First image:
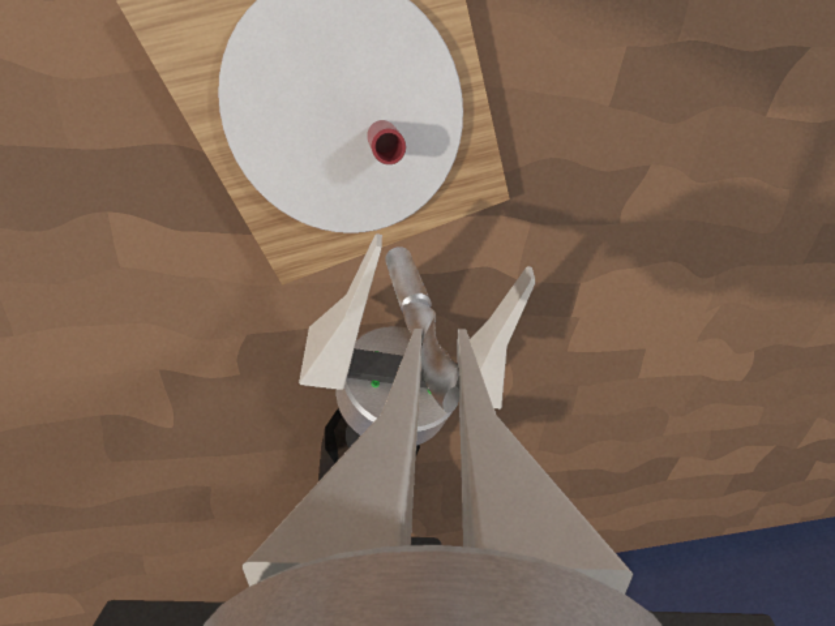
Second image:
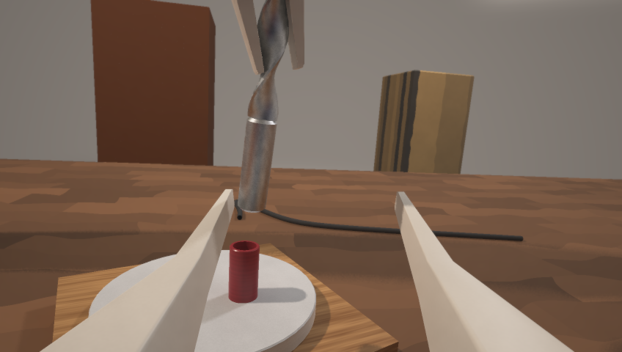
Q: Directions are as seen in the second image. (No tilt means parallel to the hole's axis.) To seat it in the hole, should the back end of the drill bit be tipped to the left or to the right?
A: left

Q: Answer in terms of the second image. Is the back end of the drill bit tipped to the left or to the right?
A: right

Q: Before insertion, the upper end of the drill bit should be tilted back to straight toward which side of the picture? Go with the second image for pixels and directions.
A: Left

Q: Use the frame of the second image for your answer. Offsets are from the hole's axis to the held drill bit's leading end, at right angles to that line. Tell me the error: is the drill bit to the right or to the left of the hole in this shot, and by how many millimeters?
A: To the right, 2 millimeters

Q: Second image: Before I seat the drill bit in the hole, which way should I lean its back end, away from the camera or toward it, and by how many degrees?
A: Away from the camera, by 7 degrees.

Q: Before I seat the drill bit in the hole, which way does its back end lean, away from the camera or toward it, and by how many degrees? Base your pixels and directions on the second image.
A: Toward the camera, by 7 degrees.

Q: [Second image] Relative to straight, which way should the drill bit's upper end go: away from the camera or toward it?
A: Its upper end should go away from the camera.

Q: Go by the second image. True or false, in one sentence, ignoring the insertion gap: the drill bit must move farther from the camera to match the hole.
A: True, it must move farther from the camera.

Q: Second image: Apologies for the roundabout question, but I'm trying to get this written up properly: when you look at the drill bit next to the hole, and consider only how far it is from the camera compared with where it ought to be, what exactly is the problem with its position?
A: It's too close to the camera

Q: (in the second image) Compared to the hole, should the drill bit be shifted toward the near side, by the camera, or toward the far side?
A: Toward the far side, 41 mm.
